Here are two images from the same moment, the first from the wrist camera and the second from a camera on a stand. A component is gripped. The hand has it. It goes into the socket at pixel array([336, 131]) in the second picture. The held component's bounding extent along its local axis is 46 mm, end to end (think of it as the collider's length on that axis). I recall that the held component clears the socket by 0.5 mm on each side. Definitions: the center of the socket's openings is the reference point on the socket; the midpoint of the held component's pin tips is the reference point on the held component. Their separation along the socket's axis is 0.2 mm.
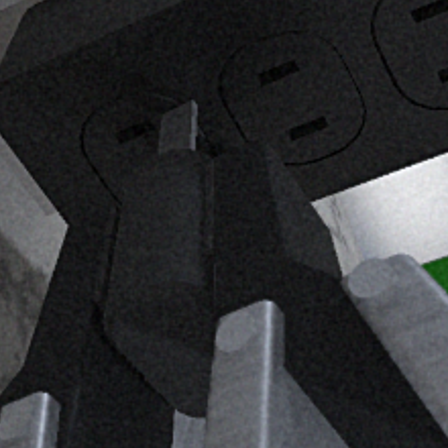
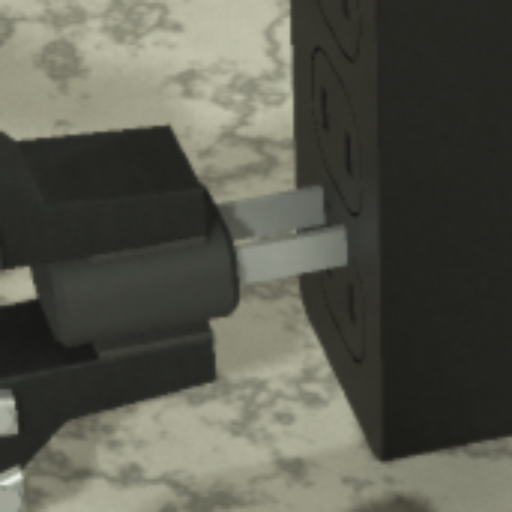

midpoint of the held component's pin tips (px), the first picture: x=198, y=134
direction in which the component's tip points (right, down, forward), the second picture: [0.96, -0.18, 0.22]
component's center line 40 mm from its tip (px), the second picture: x=82, y=271

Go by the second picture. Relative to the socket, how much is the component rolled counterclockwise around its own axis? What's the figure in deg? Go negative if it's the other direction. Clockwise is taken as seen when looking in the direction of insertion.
+4

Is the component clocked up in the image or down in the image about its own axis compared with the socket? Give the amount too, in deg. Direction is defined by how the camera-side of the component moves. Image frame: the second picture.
up, 4 degrees
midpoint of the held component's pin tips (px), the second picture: x=336, y=223
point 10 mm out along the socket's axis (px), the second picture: x=272, y=143
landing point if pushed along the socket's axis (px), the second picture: x=337, y=223
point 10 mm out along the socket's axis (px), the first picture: x=297, y=136
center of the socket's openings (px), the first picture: x=292, y=101
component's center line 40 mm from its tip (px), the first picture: x=191, y=319

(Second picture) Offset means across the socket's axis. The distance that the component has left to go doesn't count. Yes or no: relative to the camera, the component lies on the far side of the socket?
Yes

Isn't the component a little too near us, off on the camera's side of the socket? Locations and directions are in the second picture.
No

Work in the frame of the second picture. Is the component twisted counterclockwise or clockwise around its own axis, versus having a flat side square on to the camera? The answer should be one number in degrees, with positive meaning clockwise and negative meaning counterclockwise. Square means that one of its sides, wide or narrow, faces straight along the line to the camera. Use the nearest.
+32
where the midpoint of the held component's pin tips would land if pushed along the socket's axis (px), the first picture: x=198, y=134

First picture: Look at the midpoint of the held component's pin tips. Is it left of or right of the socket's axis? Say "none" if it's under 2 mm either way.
left

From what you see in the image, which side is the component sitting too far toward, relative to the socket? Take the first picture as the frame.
The left
